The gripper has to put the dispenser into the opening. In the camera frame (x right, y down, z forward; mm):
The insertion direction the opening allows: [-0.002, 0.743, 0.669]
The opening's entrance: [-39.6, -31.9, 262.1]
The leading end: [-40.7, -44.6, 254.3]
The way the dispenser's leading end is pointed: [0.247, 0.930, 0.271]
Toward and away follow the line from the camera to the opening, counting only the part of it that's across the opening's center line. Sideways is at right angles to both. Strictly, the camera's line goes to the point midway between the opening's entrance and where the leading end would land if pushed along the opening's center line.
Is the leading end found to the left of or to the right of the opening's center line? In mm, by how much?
0.7 mm left
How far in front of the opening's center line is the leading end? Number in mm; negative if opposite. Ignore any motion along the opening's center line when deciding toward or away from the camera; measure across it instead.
-2.8
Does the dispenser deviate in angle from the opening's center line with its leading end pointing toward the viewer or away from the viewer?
Toward
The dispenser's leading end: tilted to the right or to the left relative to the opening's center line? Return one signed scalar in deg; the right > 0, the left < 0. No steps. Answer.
10
